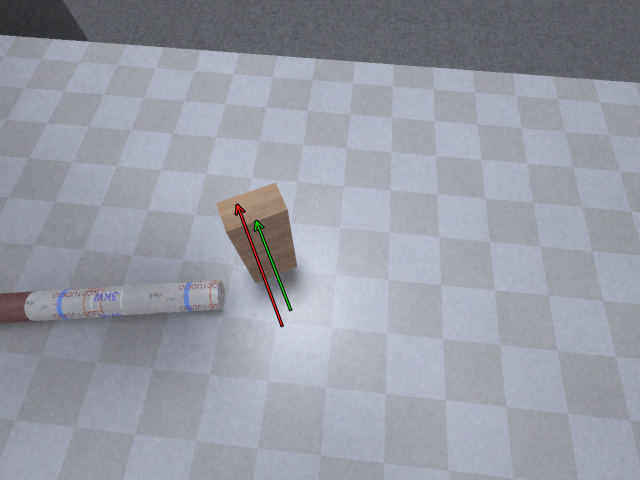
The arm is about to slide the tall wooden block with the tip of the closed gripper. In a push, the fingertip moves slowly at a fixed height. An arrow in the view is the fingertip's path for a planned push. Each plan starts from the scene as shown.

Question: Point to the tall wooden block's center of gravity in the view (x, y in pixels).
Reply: (264, 240)

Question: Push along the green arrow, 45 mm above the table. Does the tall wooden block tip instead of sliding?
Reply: Yes

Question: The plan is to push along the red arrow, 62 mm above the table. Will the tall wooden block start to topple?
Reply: Yes
